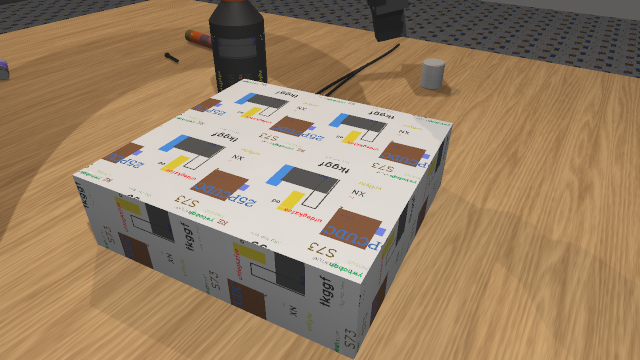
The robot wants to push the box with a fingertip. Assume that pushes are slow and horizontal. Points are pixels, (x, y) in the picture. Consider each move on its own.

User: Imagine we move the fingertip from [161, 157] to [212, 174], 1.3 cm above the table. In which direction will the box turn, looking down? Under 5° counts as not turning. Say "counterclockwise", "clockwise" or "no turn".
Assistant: no turn

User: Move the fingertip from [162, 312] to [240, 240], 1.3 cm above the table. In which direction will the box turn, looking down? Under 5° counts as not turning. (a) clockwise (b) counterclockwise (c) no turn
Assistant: c
